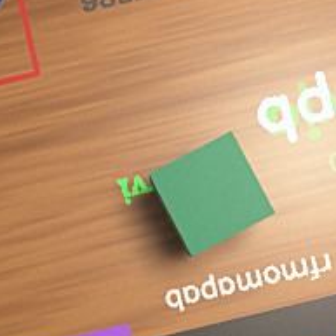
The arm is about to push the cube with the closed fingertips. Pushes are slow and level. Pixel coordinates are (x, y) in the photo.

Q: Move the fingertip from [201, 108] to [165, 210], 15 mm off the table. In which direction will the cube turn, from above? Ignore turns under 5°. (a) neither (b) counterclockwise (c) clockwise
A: b
